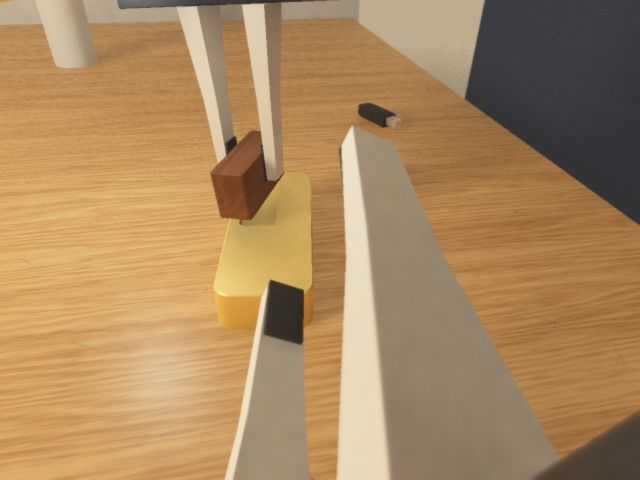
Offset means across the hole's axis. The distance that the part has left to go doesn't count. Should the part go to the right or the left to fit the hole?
It should go to the right.

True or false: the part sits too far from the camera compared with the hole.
False

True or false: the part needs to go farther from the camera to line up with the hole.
True

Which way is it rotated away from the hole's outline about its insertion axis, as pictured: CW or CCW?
CW

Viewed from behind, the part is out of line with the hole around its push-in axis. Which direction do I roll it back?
Counterclockwise

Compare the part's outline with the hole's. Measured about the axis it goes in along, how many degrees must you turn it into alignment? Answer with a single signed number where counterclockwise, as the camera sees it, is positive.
+17 degrees

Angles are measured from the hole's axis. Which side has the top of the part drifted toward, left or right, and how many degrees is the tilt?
Left, 5°
